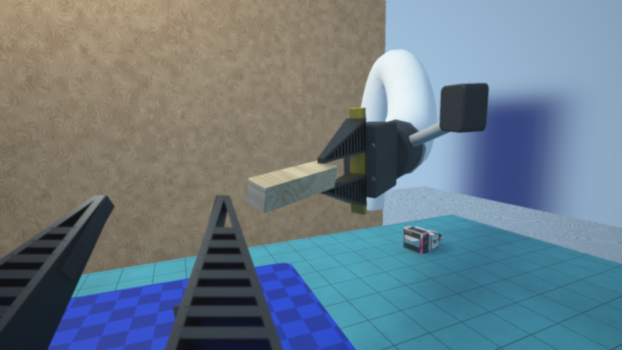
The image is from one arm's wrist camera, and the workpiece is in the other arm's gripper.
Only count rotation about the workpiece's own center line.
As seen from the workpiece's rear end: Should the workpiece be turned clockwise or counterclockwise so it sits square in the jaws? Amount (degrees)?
13° clockwise

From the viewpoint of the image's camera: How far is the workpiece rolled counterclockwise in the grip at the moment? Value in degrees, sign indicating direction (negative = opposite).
-13

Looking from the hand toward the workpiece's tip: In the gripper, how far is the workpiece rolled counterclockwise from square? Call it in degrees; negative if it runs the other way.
13
